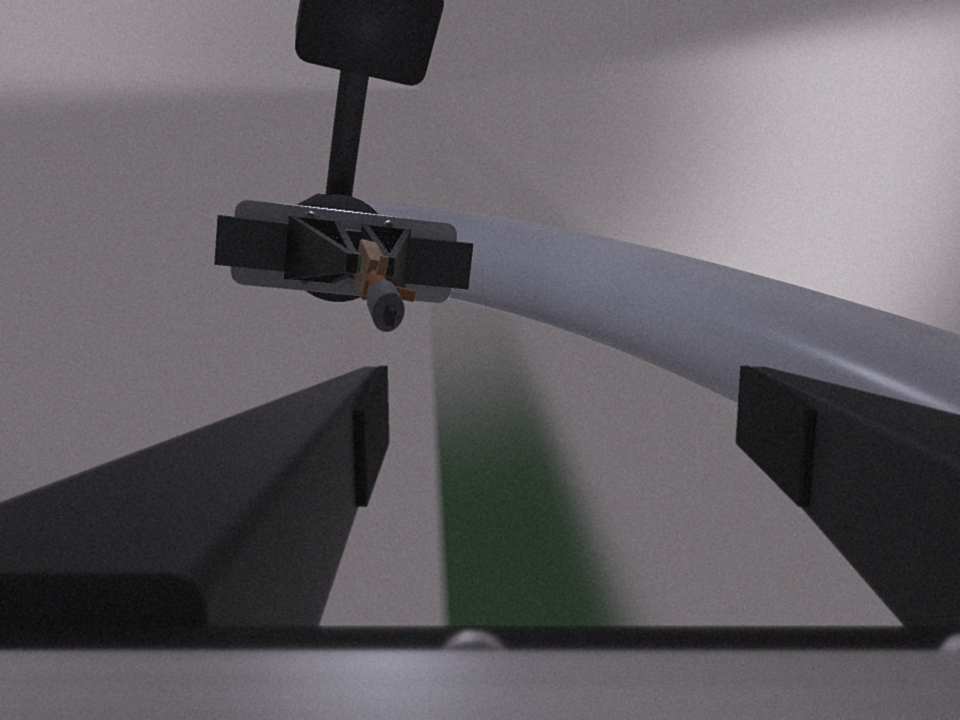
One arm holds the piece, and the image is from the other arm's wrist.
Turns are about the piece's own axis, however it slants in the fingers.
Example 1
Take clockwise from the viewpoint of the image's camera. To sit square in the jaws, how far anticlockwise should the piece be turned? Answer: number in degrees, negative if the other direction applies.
7

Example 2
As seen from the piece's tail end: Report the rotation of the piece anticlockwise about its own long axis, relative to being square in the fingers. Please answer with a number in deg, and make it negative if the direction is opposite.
7
